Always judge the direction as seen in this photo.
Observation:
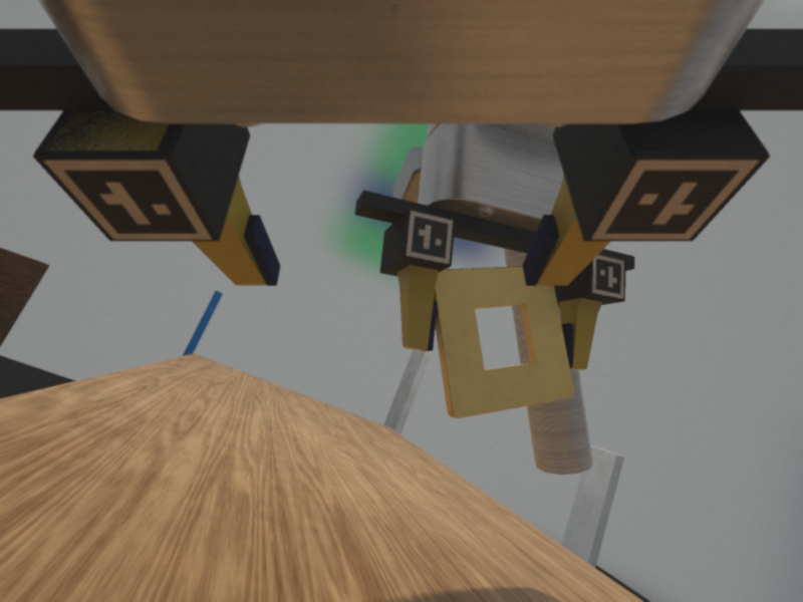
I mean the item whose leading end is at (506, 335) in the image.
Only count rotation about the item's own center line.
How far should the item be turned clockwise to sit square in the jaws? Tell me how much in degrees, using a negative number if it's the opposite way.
12.6
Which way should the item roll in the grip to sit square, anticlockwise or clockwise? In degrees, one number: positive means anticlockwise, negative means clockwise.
-12.6
